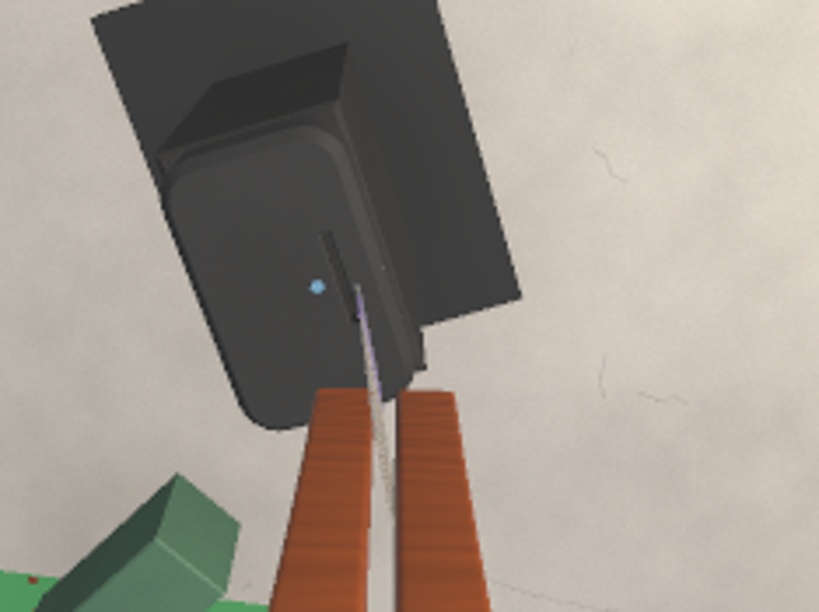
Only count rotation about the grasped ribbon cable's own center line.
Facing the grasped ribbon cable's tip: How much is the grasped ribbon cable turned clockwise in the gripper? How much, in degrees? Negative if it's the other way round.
12
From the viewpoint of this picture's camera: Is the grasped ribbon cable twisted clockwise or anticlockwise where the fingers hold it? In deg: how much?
anticlockwise, 12°
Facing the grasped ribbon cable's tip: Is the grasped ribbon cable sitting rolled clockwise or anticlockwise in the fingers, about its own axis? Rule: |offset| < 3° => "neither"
clockwise
